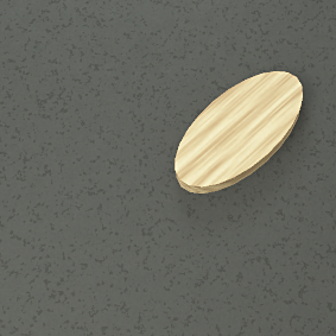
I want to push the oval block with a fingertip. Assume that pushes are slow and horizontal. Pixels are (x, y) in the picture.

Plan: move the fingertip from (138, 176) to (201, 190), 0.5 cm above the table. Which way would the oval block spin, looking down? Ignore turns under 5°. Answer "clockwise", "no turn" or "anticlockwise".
anticlockwise
